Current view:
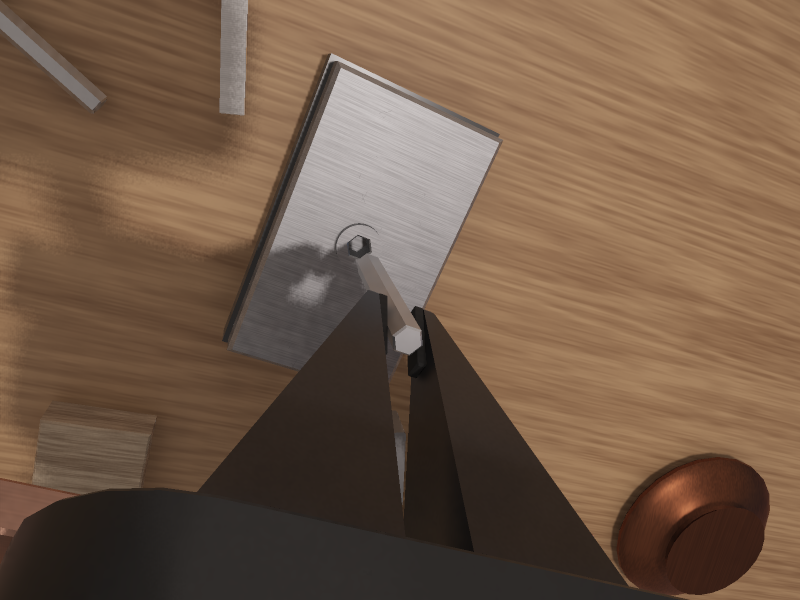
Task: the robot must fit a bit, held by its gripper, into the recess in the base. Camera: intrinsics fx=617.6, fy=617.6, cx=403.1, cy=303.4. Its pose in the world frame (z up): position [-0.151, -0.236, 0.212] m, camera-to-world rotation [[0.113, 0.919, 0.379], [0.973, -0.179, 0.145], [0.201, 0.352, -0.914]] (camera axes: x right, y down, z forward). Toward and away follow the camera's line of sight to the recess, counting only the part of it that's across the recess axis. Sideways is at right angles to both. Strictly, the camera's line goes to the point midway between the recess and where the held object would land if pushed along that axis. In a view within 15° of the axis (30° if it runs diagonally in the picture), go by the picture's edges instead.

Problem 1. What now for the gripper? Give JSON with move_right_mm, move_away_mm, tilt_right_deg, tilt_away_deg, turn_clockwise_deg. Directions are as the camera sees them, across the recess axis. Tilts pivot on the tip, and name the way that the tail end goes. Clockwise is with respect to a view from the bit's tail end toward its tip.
{"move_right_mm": 0.0, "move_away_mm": 0.0, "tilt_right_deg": 0, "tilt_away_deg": 0, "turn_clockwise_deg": 0}
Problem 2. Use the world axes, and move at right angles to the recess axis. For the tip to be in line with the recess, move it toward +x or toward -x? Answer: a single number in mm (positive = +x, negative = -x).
0
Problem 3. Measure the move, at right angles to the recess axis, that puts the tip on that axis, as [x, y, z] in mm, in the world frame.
[0.0, 0.0, 0.0]
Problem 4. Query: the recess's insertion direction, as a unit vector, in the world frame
[0.00, 0.00, -1.00]
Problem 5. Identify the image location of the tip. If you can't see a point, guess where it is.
[367, 264]
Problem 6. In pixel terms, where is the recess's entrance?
[359, 247]
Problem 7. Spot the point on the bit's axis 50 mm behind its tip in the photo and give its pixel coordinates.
[405, 337]
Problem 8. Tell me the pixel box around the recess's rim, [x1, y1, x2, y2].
[348, 236, 370, 258]
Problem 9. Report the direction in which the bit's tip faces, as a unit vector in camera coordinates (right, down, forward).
[-0.21, -0.35, 0.91]
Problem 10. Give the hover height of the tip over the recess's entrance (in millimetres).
18 mm
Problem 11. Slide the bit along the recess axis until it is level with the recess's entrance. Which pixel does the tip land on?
[359, 247]
